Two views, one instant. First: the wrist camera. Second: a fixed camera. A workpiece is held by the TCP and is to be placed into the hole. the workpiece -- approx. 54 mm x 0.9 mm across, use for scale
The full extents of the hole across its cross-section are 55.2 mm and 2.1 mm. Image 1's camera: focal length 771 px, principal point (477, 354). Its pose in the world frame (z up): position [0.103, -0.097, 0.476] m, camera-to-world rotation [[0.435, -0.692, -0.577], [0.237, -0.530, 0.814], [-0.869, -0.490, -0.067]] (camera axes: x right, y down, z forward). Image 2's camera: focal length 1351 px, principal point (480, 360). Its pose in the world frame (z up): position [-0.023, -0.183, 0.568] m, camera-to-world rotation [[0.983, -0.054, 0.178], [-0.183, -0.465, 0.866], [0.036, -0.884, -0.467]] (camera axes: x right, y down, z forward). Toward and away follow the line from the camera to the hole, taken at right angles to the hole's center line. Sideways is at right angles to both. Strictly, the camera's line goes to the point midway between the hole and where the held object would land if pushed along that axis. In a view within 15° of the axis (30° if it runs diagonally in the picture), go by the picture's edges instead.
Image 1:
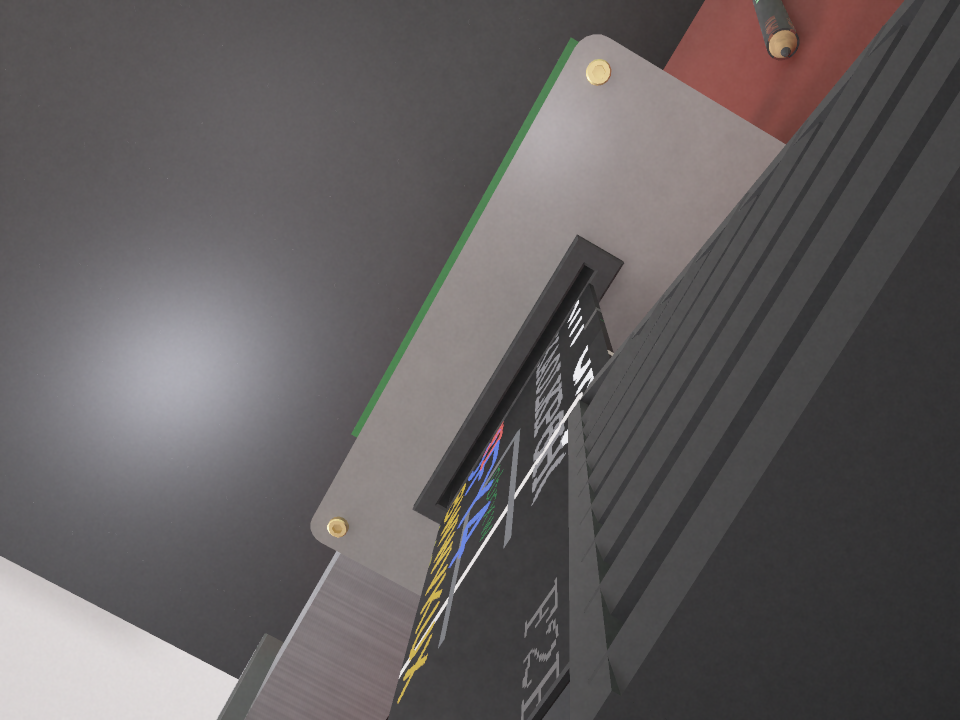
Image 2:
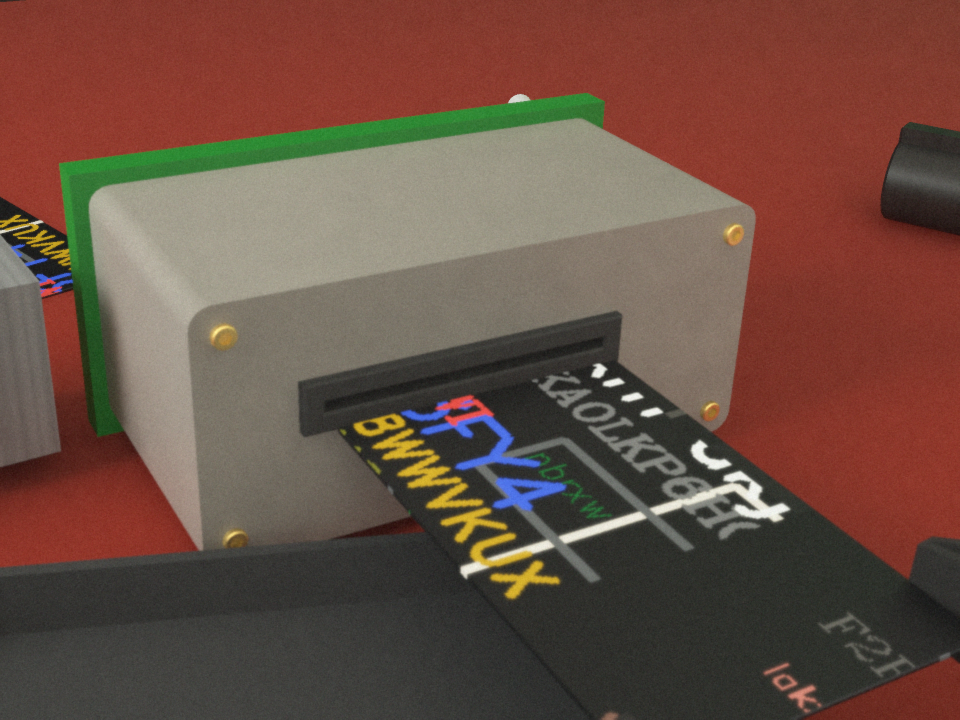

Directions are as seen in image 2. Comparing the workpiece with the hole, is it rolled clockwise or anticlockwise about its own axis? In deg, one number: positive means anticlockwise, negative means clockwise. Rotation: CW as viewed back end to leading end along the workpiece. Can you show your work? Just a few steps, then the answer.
Across its leading end, its midline runs from (345, 427) to (608, 363)
Matched to the hole, that would run from (345, 427) to (607, 363)
So it's rolled about 0°
=> 0

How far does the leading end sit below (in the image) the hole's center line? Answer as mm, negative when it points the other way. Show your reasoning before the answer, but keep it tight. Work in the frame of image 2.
Leading end at (483, 393), hole at (472, 373)
Gap along the axis ≈ 5.6 mm
Pushed straight in, it lands at (467, 379)
Its miss has a component of 7.6 px toward the bottom of the picture
Scale that way ≈ 5.77 px/mm
Offset = 7.6 / 5.77 = 1.3 mm
=> 1.3

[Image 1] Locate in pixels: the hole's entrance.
(511, 394)

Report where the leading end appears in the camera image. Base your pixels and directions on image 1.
(512, 411)

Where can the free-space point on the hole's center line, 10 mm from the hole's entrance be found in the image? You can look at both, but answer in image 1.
(509, 413)

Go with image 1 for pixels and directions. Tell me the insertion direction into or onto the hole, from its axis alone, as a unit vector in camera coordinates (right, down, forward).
[0.08, -0.28, 0.96]

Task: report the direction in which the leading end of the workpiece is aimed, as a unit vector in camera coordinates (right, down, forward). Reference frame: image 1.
[0.08, -0.28, 0.96]

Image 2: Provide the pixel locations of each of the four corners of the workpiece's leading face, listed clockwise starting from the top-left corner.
(345, 425), (608, 361), (607, 365), (345, 430)

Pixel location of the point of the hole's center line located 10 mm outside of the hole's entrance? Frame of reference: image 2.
(501, 399)

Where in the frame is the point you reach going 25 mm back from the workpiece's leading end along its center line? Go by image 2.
(561, 464)

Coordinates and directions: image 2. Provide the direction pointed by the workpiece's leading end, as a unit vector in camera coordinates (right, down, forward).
[-0.49, -0.42, 0.76]

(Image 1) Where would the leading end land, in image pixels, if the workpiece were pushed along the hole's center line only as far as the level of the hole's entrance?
(513, 400)
